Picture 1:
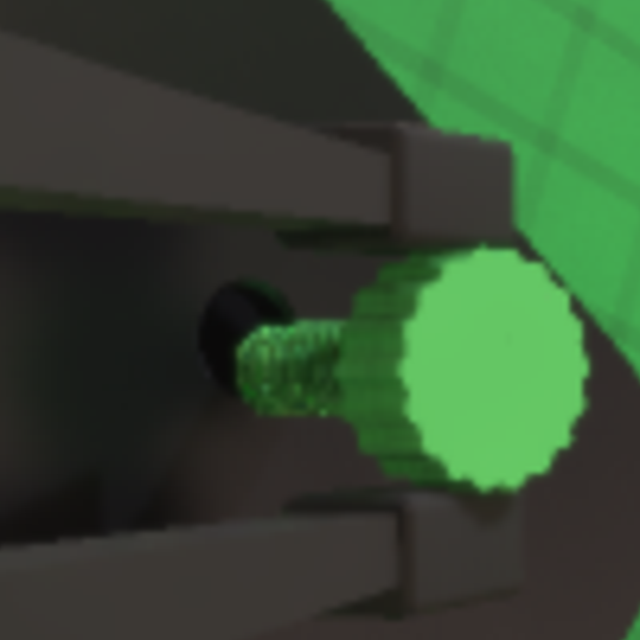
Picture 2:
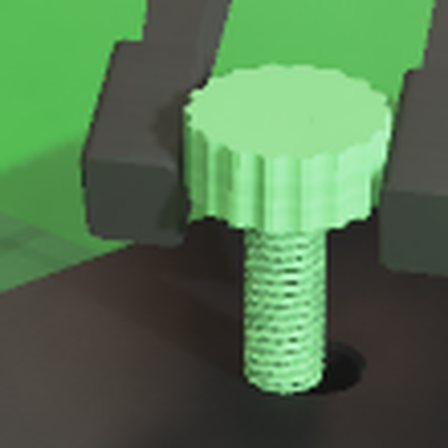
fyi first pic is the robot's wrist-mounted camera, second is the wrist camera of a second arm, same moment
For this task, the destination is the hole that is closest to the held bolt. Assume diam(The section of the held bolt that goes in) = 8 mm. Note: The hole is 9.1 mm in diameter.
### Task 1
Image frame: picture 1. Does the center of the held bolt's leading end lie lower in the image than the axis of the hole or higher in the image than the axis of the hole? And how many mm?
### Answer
2.8 mm lower

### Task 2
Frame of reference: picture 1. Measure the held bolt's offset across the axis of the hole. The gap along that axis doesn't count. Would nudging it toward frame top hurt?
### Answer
No

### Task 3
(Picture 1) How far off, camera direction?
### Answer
2.1 mm too far from the camera.

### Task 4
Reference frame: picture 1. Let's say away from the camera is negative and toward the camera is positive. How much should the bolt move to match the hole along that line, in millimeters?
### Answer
+2.1 mm

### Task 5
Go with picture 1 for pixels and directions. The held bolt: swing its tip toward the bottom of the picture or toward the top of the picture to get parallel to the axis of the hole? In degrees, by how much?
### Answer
0°
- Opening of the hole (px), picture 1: (249, 338)
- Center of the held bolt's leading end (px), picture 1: (272, 370)
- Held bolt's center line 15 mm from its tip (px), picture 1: (385, 369)
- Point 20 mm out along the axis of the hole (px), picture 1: (403, 333)
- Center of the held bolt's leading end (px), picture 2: (283, 372)
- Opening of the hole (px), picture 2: (314, 366)
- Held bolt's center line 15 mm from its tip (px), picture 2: (285, 238)
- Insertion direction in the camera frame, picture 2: [-0.01, 0.82, 0.57]
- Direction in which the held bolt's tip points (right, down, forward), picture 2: [-0.01, 0.82, 0.57]
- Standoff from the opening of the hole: 0.2 mm
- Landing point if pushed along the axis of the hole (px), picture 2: (283, 374)
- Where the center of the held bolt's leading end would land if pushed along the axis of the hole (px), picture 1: (271, 370)
